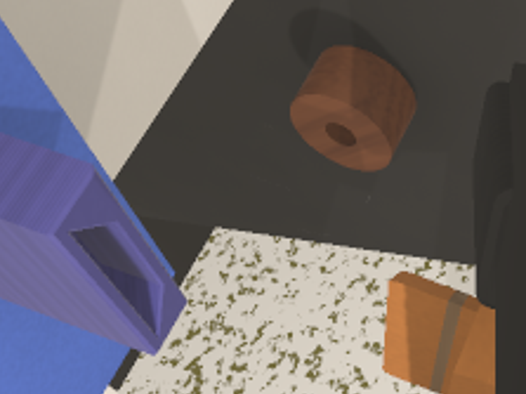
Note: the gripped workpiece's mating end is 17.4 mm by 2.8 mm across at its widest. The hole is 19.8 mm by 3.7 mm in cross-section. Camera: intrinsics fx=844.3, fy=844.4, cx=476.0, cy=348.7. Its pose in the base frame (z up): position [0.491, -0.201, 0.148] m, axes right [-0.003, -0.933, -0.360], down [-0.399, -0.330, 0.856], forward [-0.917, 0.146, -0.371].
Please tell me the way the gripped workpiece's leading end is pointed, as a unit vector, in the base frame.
[0.12, 0.99, 0.02]
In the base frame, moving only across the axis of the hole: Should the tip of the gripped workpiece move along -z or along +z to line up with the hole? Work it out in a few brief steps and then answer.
Move down in the image ≈ 4.1 mm, along [-0.35, 0.00, 0.94]
Move farther from the camera ≈ 5.4 mm, along [-0.94, 0.00, -0.35]
z: 4.1 × 0.94 + 5.4 × -0.35 = 2.0 mm
Final answer: +z
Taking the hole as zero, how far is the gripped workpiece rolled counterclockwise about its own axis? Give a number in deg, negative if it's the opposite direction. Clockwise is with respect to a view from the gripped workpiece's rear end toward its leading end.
-3
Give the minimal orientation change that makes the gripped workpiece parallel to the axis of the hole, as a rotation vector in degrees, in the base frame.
[-1, 0, 7]
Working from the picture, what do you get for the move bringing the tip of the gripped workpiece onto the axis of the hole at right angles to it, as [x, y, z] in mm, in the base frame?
[-6.5, 0.0, 2.0]
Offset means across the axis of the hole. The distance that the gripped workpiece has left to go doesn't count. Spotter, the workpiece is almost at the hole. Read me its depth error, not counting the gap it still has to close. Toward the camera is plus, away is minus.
+5.4 mm
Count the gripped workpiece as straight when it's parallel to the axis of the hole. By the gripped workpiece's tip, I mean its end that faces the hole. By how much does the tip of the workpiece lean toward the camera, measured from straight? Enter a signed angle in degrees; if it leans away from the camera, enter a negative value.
7°
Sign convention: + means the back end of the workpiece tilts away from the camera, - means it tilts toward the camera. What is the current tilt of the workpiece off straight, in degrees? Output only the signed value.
+7
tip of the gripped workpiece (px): (391, 316)
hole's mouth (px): (130, 273)
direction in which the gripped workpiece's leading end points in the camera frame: [-0.93, -0.36, 0.03]
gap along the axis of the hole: 25.9 mm
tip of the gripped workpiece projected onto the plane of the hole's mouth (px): (113, 218)
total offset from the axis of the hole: 6.8 mm
